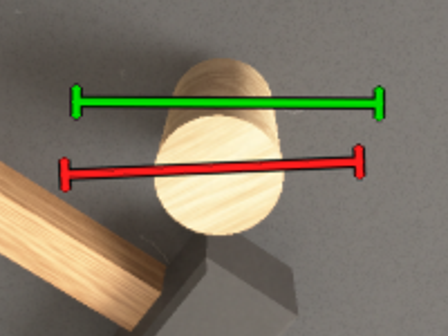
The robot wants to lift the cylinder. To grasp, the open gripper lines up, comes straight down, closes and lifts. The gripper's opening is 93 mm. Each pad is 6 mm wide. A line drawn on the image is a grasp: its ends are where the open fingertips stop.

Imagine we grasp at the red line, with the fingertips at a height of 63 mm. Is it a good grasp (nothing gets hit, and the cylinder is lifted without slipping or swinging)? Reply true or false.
true
